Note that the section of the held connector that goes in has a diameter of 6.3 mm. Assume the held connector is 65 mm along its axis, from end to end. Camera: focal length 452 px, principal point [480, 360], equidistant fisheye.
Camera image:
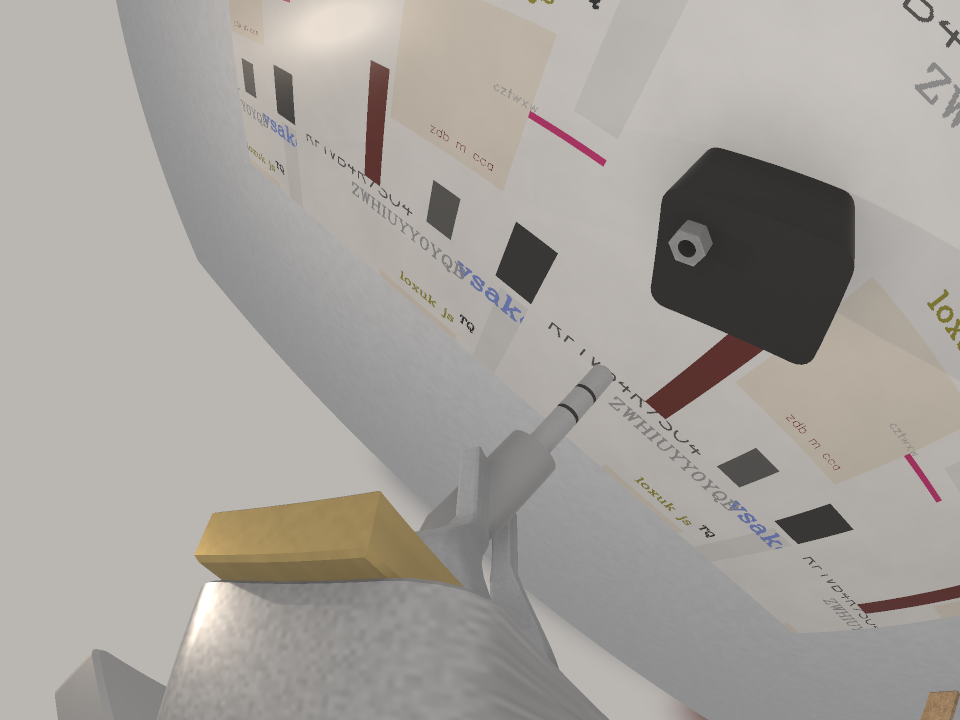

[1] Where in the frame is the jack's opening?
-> [686, 248]

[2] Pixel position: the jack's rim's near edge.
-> [691, 242]

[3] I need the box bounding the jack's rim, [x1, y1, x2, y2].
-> [677, 239, 695, 257]

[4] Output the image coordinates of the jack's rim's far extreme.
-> [682, 255]

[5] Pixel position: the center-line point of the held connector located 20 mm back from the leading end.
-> [559, 423]

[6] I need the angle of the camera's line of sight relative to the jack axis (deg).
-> 33.7°

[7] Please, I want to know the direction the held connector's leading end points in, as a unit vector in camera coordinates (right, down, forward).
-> [0.68, -0.59, 0.43]

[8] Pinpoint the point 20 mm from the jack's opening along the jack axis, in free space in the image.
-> [666, 276]

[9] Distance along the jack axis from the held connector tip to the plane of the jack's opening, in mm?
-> 62.1 mm

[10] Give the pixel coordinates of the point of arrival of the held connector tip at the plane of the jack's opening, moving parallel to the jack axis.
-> [685, 260]

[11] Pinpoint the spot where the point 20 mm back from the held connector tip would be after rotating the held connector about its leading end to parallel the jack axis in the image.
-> [563, 424]

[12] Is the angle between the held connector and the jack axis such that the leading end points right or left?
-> Right

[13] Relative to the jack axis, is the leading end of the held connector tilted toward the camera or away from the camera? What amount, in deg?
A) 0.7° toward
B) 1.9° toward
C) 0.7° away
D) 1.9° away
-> B

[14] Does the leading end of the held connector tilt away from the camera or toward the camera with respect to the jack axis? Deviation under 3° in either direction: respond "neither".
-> neither

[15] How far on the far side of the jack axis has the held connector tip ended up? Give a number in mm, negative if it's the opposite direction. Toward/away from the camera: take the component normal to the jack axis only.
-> 4.3
